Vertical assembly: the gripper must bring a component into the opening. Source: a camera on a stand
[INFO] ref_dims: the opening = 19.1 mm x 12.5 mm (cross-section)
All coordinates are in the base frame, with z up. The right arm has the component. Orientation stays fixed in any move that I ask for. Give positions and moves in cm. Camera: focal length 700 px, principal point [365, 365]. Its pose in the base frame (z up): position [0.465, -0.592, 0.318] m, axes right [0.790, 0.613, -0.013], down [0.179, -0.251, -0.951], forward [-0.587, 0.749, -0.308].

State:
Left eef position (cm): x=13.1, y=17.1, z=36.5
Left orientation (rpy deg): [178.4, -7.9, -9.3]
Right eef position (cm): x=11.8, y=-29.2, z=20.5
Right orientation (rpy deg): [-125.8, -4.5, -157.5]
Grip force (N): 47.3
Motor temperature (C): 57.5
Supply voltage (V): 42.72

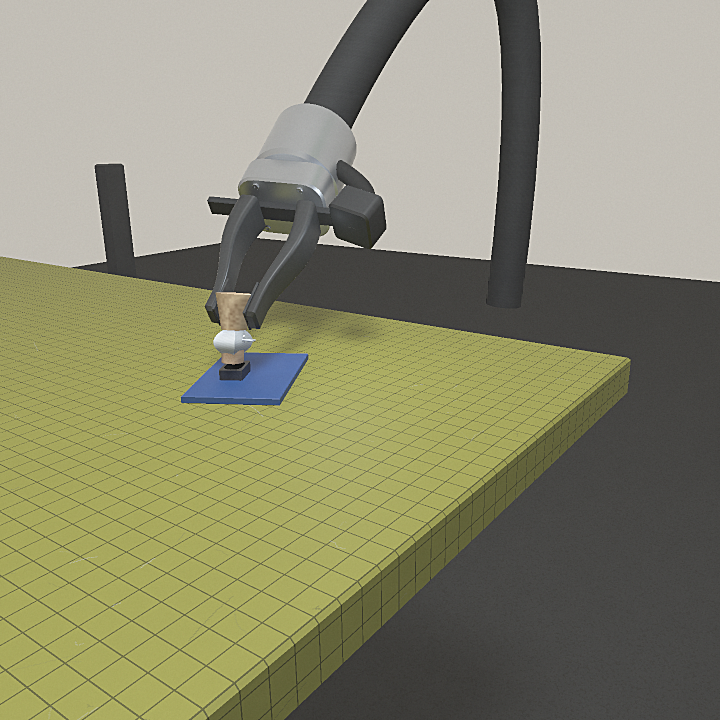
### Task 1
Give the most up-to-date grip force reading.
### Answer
47.3 N
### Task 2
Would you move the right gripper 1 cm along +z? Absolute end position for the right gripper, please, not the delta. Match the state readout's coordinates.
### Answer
x=11.8, y=-29.2, z=21.5
